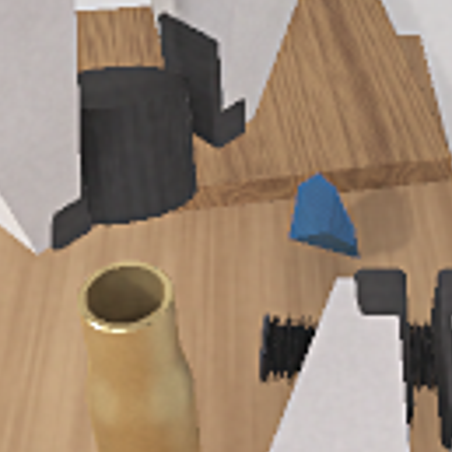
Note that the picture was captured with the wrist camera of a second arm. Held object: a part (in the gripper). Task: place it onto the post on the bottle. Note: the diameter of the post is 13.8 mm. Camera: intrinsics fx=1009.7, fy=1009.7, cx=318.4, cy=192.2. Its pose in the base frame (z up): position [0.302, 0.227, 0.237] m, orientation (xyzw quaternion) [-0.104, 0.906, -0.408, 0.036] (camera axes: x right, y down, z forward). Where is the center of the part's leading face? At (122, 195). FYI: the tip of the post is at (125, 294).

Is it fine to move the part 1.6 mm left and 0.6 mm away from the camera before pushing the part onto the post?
Not yet. Tilt the part's tail end 20 degrees toward the camera, pivoting on its bottom. Then make that move, and slide it straight on.

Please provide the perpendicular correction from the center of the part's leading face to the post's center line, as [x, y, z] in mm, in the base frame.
[1.8, 0.2, 0.0]

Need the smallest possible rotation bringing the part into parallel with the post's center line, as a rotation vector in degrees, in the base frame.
[-18, -8, 0]

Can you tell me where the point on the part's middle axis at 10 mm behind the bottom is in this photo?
(113, 122)

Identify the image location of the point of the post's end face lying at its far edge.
(120, 260)

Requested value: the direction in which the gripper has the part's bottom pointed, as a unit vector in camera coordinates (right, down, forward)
[0.05, 0.93, 0.38]

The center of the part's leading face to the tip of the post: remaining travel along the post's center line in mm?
19.1 mm

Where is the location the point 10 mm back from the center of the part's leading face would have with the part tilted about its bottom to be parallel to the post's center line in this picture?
(114, 134)

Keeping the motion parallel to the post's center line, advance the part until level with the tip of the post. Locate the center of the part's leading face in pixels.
(137, 295)
